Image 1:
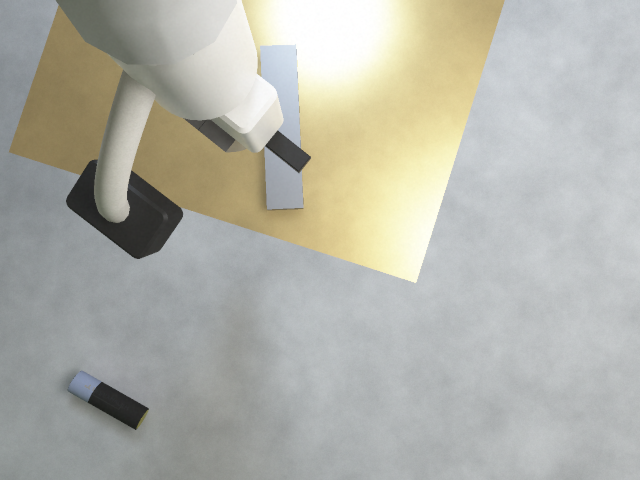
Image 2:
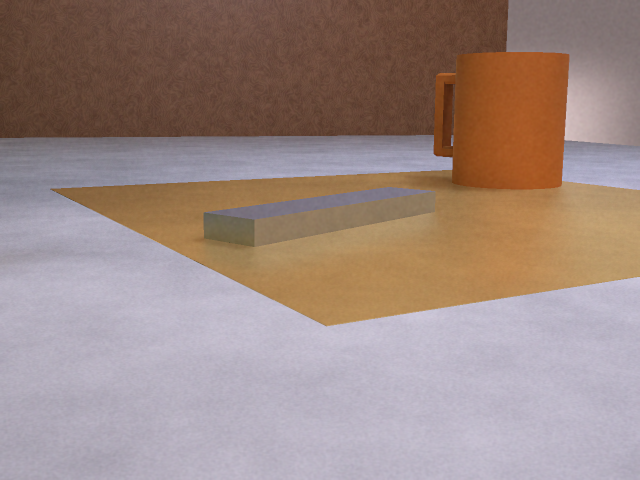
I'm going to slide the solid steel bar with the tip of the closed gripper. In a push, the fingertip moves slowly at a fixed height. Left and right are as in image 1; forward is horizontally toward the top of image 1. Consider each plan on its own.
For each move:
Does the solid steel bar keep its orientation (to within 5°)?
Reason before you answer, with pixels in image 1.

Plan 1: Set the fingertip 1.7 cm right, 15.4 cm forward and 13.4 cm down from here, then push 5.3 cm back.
Center of mass: (282, 127)
Path: (282, 0) to (282, 57)
The line of the push goes through the center of mass.
That leaves almost no lever to turn it.
Answer: Yes

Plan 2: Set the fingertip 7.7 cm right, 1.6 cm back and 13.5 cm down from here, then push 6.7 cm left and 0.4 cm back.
Center of mass: (282, 127)
Path: (348, 184) to (274, 188)
Looking along the push, its line passes 5.6 cm left of the center of mass.
Pushing on the left turns it clockwise.
Answer: No

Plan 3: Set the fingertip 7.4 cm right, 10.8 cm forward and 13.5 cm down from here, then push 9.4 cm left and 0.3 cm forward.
Center of mass: (282, 127)
Path: (344, 50) to (242, 46)
Looking along the push, its line passes 7.4 cm right of the center of mass.
Pushing on the right turns it counterclockwise.
Answer: No

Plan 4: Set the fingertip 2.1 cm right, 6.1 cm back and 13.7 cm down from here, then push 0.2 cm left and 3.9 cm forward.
Center of mass: (282, 127)
Path: (286, 234) to (284, 191)
The line of the push goes through the center of mass.
That leaves almost no lever to turn it.
Answer: Yes

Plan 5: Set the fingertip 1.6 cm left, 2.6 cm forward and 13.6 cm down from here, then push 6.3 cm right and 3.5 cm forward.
Center of mass: (282, 127)
Path: (246, 139) to (314, 102)
Looking along the push, its line passes 0.6 cm left of the center of mass.
Pushing on the left turns it clockwise.
Answer: No

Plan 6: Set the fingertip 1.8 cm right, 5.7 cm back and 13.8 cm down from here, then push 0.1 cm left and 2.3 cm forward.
Center of mass: (282, 127)
Path: (283, 229) to (282, 204)
Looking along the push, its line passes 0.3 cm left of the center of mass.
That leaves almost no lever to turn it.
Answer: Yes
